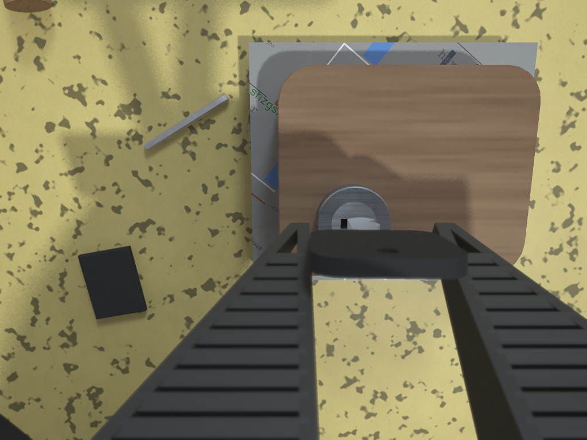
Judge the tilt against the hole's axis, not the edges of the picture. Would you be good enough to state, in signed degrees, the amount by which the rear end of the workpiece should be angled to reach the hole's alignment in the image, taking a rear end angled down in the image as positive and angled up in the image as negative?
+3.4°
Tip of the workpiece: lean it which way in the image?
Left
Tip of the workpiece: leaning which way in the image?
Right
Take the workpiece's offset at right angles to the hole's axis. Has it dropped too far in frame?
No
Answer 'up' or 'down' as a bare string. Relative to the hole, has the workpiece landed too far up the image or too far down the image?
up
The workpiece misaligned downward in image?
No
